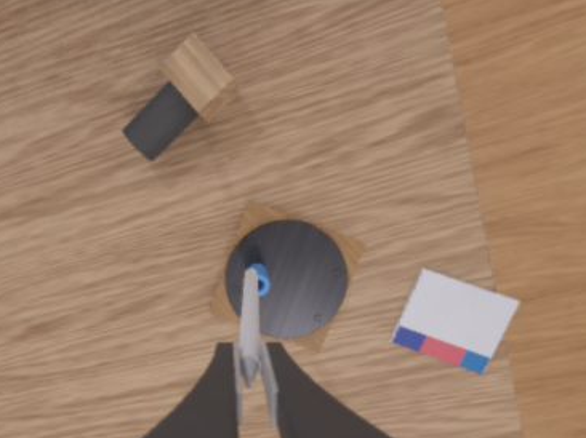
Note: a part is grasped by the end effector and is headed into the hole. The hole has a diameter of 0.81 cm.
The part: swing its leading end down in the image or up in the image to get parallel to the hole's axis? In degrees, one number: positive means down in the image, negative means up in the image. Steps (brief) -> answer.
Leading end at (251, 274)
50 mm back along its center line: (250, 298)
If it were straight, that would be at (251, 297)
The difference has a component of 1.3 px down in the image
At about 2.05 px/mm, that's 1.3 / 2.05 = 0.6 mm
Its tail end leans asin(0.6 / 50) = 1° that way, so its leading end points up in the image
So: 1
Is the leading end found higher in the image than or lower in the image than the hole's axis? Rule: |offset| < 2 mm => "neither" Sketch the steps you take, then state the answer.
Leading end at (251, 274), hole at (258, 285)
Gap along the axis ≈ 24.5 mm
Pushed straight in, it lands at (250, 265)
Its miss has a component of 19.6 px up in the image
Scale that way ≈ 1.49 px/mm
Offset = 19.6 / 1.49 = 13.2 mm
So: Higher
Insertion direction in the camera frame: [0.06, -0.20, 0.98]
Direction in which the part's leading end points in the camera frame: [0.07, -0.21, 0.98]
